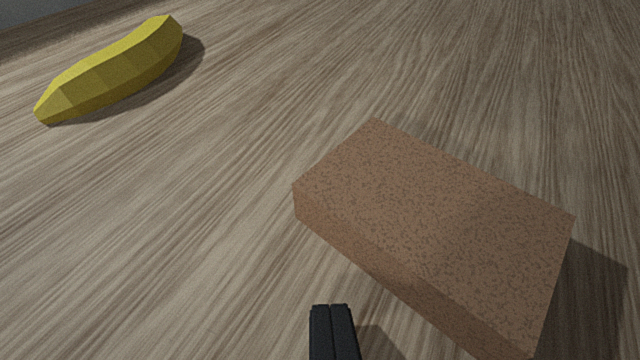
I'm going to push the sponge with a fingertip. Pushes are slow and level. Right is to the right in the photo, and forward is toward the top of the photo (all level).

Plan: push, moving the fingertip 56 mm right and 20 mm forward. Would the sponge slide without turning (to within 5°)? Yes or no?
No

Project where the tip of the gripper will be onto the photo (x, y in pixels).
(453, 268)

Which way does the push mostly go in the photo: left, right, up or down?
right

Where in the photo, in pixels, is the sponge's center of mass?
(418, 217)

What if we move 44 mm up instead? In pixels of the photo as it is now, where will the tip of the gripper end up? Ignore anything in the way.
(335, 276)

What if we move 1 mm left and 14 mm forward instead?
(327, 282)
